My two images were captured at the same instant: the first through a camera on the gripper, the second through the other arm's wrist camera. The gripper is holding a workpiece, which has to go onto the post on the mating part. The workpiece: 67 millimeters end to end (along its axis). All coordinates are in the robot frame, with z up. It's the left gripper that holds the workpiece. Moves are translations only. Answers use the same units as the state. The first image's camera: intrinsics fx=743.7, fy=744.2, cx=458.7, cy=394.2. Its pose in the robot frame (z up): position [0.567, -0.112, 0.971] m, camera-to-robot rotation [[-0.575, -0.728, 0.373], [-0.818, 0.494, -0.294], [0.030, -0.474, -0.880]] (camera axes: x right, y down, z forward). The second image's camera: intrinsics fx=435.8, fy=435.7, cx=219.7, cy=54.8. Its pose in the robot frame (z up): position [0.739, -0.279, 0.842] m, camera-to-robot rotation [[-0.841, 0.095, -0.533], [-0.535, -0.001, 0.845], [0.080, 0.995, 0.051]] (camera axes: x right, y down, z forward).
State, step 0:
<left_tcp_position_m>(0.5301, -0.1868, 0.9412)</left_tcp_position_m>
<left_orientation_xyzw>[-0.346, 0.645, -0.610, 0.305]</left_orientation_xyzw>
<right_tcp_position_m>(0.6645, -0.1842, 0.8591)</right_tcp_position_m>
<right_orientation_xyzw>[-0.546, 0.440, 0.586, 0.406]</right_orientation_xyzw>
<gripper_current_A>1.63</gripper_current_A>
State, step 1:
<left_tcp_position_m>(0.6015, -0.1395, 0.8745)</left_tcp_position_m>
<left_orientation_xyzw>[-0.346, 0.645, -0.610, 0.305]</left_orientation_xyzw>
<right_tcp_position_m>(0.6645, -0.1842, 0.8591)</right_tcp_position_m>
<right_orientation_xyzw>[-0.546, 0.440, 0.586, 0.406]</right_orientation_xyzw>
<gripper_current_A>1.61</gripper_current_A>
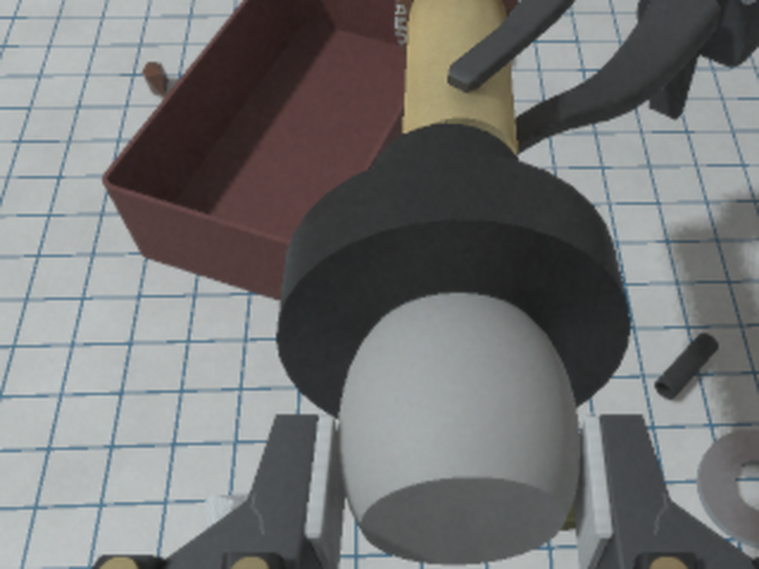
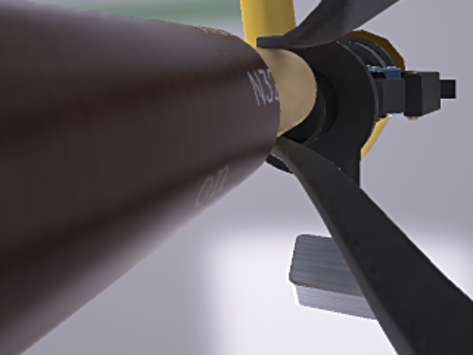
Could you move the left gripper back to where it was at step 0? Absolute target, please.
(0.5301, -0.1868, 0.9412)
